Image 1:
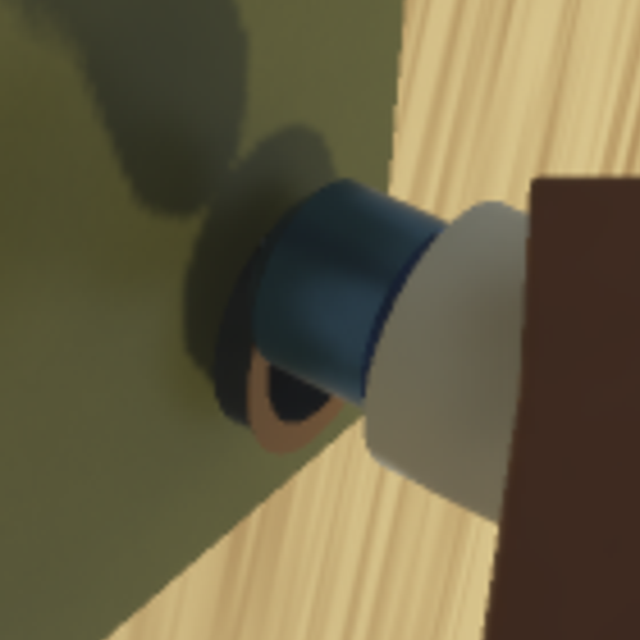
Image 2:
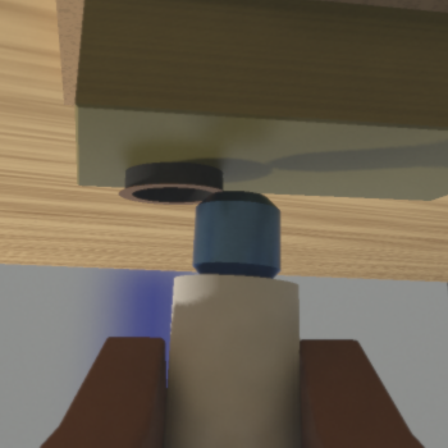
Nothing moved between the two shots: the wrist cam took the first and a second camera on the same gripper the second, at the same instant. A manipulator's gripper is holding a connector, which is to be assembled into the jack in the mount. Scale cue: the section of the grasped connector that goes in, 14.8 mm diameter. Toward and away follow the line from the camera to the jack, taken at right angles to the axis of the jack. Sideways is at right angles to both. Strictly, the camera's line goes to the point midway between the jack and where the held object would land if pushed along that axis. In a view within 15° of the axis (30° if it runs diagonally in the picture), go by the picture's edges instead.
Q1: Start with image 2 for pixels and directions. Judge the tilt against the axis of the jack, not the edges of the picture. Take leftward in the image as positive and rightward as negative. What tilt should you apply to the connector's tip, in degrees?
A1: 2.9°

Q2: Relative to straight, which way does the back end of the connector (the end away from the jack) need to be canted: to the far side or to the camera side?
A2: Far side

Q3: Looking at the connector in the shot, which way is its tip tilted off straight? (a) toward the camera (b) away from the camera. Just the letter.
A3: b

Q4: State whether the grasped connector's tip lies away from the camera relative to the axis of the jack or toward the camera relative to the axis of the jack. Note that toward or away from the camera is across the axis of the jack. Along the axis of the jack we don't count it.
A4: Toward

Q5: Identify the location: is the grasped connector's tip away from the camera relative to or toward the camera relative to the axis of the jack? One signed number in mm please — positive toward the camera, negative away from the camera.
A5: 5.4
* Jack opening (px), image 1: (323, 329)
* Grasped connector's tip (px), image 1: (291, 260)
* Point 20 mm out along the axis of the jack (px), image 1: (540, 415)
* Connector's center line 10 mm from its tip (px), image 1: (400, 311)
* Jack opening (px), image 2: (173, 195)
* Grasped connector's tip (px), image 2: (238, 197)
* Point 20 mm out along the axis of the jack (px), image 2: (171, 312)
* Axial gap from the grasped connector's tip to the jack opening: 1.4 mm
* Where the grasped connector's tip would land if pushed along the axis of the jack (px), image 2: (238, 189)
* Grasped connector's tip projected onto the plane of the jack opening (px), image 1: (276, 254)
